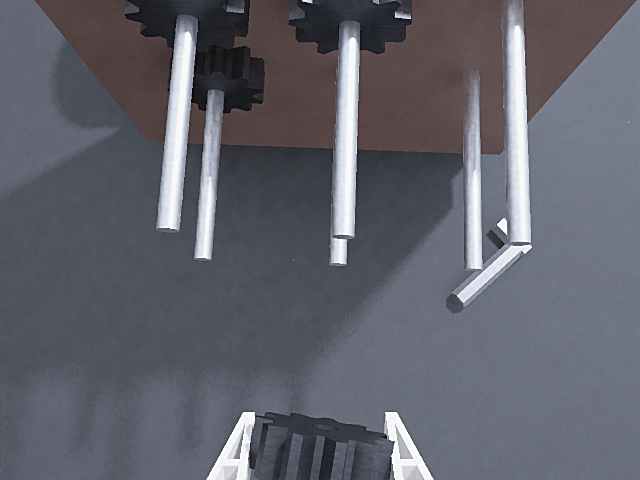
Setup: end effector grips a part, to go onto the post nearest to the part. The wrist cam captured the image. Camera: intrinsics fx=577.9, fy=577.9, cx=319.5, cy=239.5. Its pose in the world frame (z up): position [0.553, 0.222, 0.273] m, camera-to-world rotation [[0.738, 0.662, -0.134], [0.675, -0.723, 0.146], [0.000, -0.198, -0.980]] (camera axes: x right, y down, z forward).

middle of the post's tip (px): (343, 237)
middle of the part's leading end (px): (324, 427)
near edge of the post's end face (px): (343, 234)
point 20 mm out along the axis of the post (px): (340, 326)
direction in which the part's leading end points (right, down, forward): [0.17, -0.97, 0.16]
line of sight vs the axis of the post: 78 deg
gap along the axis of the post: 41 mm
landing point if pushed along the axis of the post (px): (331, 236)
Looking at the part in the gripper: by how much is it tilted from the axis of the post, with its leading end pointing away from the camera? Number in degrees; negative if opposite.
-2
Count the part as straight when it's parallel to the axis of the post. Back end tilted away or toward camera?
away
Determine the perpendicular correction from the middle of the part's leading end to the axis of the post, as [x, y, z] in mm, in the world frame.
[1.9, 1.6, 0.4]
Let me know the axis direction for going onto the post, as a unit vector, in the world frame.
[-0.65, 0.76, 0.00]
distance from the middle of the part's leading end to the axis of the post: 3 mm
